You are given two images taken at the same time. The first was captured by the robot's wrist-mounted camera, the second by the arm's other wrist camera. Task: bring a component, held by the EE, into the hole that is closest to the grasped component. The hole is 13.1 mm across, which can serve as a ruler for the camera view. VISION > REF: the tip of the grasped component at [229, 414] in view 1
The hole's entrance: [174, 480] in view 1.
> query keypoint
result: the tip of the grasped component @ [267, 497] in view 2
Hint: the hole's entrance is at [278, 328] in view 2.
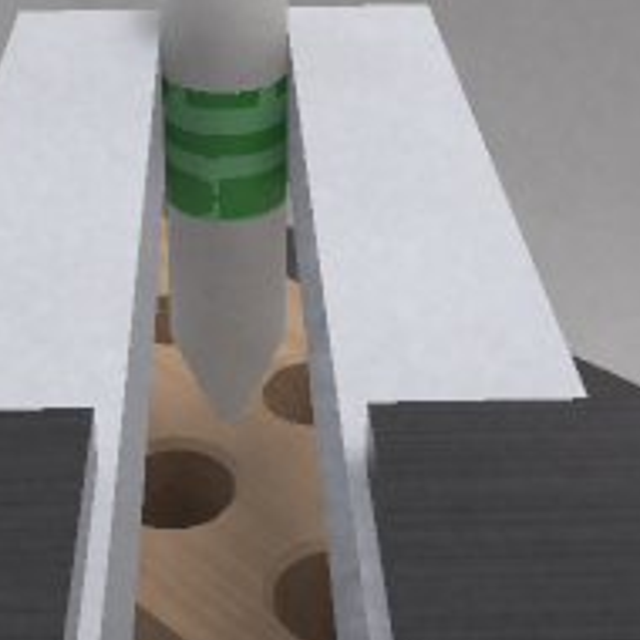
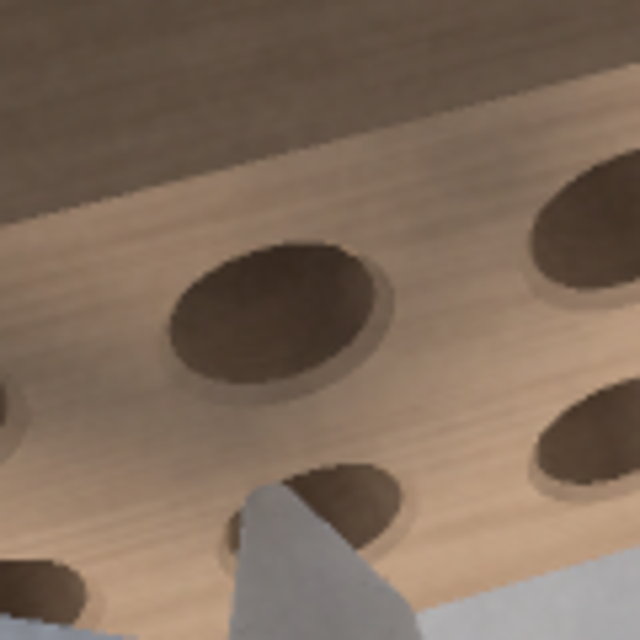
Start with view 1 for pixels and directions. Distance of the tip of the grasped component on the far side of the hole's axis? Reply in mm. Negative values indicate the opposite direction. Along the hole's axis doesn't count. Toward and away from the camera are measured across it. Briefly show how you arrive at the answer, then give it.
View 1: tip at [229, 414], hole at [174, 480]
View 2: tip at [267, 497], hole at [278, 328]
Let g be the gap along the axis, d the offset away from view 1's camera, and s the offset to the right in view 1
s ≈ 6.1 mm
In view 1 it looks 6.5 mm out along the axis: 0.77 g + 0.64 d - 0.02 s = 6.5
In view 2 it looks -4.4 mm across the axis (right is positive): 0.65 d - 0.76 s = -4.4
Solving: g = 8.3 mm, d = 0.4 mm
Answer: 0.4
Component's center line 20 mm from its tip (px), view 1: [227, 250]
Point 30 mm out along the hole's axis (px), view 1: [165, 239]
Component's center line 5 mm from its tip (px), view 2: [292, 564]
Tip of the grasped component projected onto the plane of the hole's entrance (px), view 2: [228, 390]
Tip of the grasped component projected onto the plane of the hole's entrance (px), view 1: [231, 476]

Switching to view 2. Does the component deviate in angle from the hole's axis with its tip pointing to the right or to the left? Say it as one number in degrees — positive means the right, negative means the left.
0

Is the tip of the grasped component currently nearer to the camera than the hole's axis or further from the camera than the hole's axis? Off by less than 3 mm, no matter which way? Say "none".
Further

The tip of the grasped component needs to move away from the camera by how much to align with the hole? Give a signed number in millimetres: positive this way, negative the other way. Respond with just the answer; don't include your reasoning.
-4.4
